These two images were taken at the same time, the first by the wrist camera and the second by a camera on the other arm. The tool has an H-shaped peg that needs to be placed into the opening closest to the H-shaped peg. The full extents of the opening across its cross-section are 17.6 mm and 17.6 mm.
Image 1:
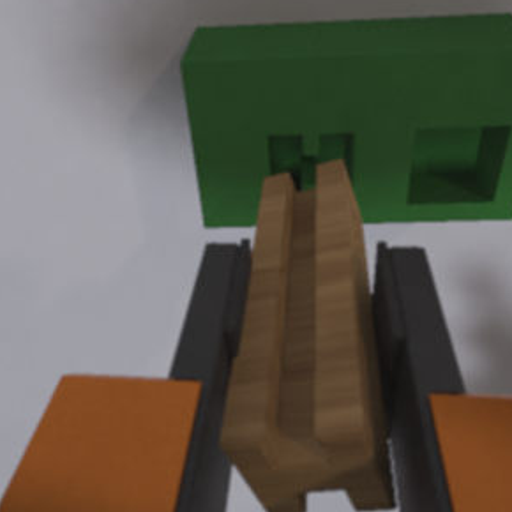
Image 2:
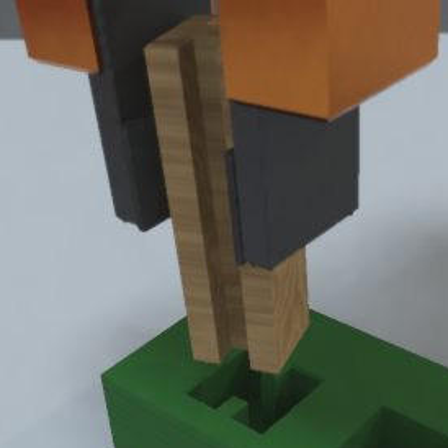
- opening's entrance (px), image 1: x=310, y=171
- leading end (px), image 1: x=314, y=199
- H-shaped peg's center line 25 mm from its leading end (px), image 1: x=313, y=295
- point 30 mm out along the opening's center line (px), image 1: x=322, y=272
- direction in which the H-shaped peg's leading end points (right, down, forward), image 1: [0.10, -0.52, 0.85]
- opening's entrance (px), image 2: x=254, y=385
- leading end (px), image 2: x=253, y=343
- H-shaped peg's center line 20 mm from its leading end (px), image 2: x=242, y=239
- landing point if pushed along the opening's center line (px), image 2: x=254, y=386
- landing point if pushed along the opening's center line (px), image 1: x=311, y=172
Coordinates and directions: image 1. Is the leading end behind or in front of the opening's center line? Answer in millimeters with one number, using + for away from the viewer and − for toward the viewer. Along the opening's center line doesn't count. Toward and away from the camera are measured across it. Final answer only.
0
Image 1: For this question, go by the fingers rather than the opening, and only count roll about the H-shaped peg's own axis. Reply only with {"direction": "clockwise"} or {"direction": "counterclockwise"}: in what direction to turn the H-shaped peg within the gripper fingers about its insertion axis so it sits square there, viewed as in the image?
{"direction": "clockwise"}
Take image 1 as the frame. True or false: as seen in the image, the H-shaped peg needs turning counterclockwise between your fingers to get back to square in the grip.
False
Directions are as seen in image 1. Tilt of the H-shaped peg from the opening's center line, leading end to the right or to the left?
right
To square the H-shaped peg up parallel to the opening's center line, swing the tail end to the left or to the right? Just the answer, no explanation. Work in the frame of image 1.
right
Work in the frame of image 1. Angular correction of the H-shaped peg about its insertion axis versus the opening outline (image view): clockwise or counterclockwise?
clockwise
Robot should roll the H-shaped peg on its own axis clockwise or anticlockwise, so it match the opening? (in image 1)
clockwise
